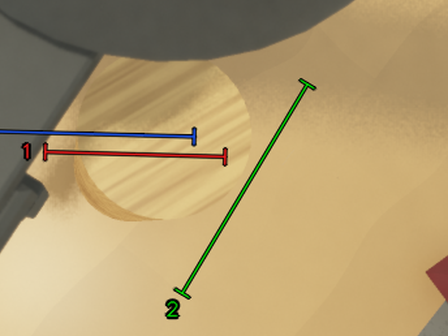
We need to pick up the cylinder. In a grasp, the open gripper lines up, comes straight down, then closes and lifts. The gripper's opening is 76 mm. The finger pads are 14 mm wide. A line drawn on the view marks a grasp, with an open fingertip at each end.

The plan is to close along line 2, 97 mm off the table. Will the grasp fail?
Yes
